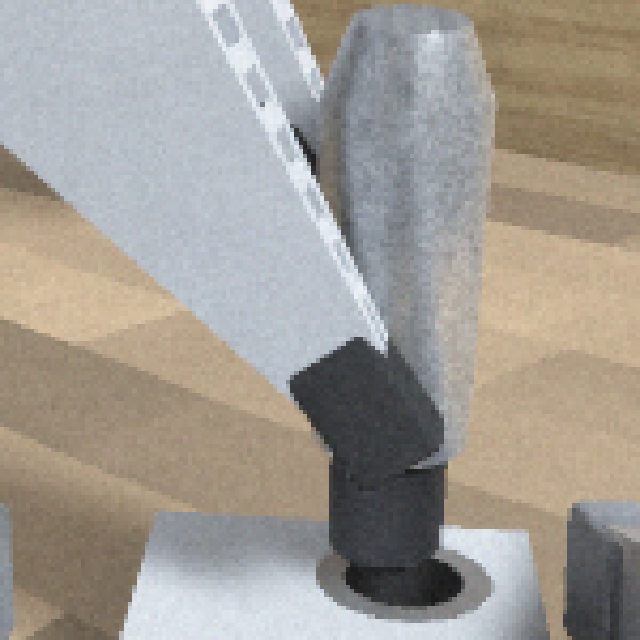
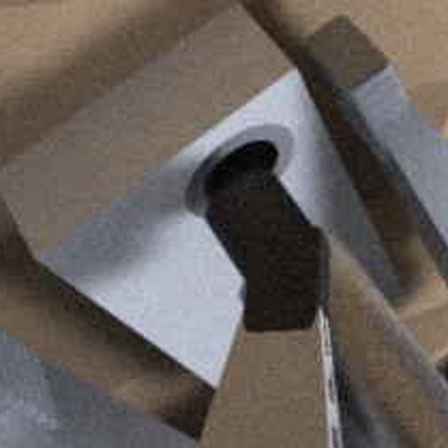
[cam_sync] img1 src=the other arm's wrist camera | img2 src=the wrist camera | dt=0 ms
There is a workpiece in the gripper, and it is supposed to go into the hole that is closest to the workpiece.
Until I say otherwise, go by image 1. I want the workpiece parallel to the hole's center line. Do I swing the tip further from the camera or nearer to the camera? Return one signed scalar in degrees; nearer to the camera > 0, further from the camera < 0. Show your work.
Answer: If it were straight, the workpiece would be seen about 64° from end-on
It's seen about 58° from end-on
Its tail end leans 64 - 58 = 6° nearer to the camera, so its tip points further from the camera
=> 6
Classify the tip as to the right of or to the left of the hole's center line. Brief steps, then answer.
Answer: Tip at (383, 552), hole at (403, 579)
Gap along the axis ≈ 2.4 mm
Pushed straight in, it lands at (382, 572)
Its miss has a component of 22.3 px to the left
Scale that way ≈ 9.62 px/mm
Offset = 22.3 / 9.62 = 2.3 mm
=> Left
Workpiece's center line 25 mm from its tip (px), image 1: (395, 329)
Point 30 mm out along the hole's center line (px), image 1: (428, 299)
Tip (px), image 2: (235, 189)
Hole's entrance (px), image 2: (241, 172)
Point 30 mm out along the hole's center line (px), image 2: (361, 330)
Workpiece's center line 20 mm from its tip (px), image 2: (312, 301)
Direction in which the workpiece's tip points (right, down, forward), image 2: [-0.59, -0.67, 0.45]
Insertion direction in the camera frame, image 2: [-0.60, -0.61, 0.52]
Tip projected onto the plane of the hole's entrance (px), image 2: (226, 178)
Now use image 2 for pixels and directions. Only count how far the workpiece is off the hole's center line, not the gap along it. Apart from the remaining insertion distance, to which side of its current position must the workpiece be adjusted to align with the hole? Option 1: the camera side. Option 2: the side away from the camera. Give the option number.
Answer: 2
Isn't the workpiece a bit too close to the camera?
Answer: Yes
